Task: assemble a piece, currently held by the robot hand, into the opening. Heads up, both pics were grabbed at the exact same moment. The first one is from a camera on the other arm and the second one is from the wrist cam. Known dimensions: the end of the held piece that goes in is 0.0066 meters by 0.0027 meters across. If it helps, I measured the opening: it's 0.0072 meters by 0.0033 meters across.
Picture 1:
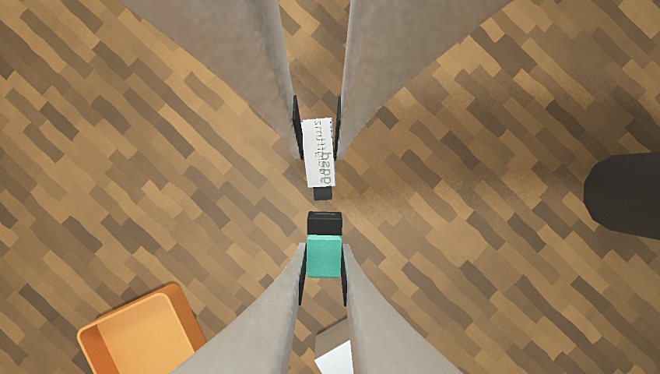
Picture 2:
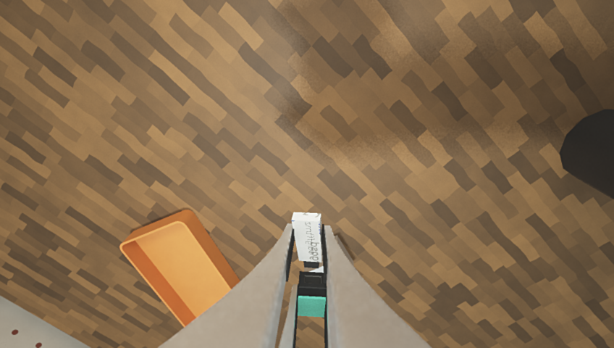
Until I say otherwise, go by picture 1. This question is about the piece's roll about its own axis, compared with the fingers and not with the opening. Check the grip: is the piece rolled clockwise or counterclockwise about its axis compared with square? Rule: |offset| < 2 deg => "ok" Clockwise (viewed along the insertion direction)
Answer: Clockwise
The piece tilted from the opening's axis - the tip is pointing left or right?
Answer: Right
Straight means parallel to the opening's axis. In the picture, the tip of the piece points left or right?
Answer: right
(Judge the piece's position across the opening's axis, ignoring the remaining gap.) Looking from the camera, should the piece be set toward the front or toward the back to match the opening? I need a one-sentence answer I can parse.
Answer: It should be set toward the front.
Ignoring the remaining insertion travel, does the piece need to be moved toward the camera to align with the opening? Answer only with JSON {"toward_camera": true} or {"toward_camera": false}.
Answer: {"toward_camera": true}
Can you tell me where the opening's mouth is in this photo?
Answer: (324, 214)
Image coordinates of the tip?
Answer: (323, 199)
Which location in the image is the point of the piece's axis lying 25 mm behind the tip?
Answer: (317, 132)
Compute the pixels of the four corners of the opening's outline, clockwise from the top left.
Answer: (315, 213), (334, 213), (334, 216), (315, 215)
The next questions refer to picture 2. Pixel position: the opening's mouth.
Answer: (312, 279)
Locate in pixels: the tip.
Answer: (311, 265)
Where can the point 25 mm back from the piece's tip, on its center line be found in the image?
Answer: (307, 225)
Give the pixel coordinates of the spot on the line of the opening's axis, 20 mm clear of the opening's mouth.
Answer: (314, 248)
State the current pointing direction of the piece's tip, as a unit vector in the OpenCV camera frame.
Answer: [0.09, 0.83, 0.56]
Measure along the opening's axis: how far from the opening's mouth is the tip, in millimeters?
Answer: 4.9 mm
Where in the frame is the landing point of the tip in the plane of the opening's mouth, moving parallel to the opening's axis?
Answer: (311, 272)
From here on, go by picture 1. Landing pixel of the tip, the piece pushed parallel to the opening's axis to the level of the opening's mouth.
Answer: (323, 211)
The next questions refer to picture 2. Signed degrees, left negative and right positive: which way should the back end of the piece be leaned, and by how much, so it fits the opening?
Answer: +6.5°
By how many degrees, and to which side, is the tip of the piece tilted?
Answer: 6.5° to the right
